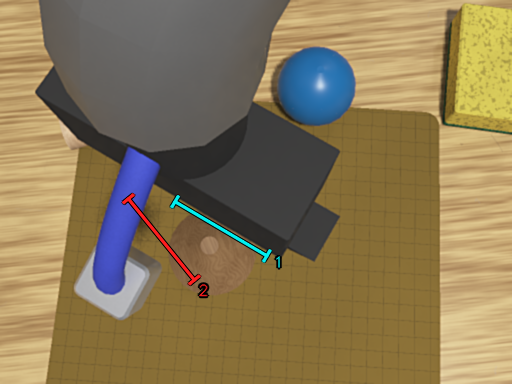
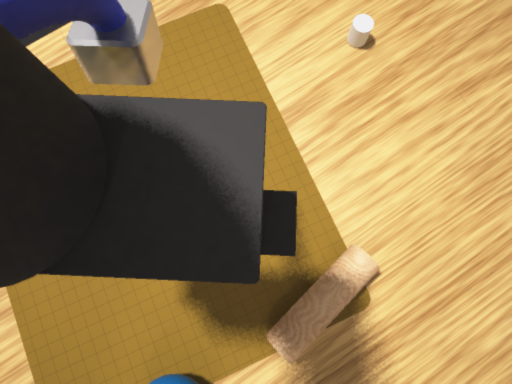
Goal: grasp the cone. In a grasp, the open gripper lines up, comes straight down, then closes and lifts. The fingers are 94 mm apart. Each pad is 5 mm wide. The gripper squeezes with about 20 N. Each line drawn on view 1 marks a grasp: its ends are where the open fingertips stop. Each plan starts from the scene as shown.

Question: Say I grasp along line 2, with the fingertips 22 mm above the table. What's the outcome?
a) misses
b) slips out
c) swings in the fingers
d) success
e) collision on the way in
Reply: a

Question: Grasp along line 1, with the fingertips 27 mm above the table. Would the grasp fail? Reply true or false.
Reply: true
